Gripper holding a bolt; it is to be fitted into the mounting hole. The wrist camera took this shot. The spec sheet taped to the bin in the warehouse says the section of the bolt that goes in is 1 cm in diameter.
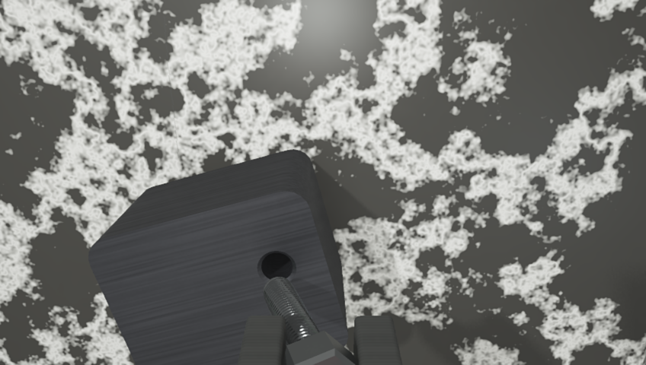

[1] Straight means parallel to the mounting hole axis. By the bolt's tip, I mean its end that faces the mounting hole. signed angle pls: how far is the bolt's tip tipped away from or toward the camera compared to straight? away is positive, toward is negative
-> +12°
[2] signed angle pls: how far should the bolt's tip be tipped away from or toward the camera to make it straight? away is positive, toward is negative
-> -12°
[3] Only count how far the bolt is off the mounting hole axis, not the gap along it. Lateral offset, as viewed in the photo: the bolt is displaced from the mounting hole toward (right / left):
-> Right
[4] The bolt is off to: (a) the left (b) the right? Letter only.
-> b
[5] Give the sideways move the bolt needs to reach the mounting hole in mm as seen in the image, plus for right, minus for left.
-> -1.5 mm
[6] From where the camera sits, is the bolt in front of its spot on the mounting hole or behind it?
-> behind
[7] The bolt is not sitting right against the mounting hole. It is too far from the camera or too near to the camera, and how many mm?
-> Too far from the camera, by 3.0 mm.
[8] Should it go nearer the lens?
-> Yes
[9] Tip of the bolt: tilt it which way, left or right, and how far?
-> 12° to the right
